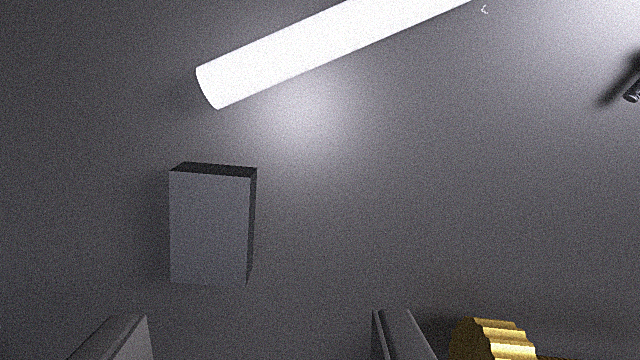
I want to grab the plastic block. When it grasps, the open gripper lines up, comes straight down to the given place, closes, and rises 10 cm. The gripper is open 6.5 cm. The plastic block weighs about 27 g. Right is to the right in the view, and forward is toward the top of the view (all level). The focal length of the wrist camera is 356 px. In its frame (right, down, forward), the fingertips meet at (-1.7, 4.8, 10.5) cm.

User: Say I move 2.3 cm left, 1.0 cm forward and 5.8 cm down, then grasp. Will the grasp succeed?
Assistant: Yes.
